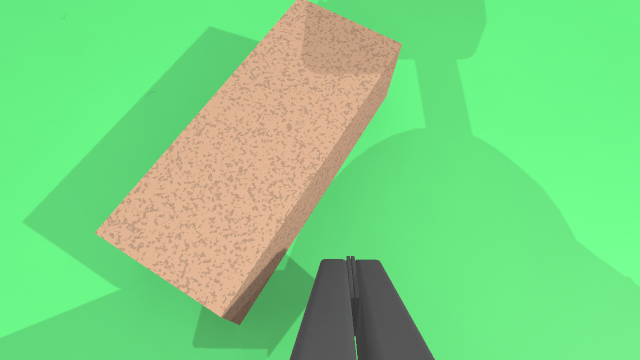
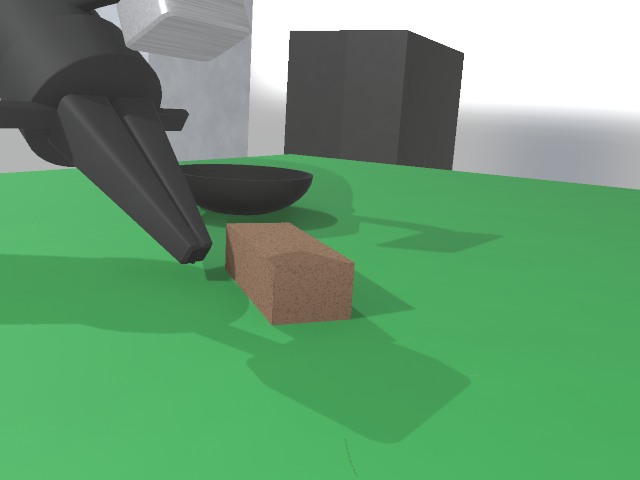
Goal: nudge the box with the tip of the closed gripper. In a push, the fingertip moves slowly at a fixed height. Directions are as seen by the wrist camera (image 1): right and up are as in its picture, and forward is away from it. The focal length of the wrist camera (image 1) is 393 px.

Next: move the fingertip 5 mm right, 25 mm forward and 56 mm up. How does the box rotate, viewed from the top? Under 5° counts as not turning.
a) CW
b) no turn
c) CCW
c

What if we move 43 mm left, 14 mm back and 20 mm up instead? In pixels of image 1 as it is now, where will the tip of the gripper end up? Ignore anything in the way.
[163, 201]

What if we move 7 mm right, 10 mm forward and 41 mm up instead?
[371, 122]
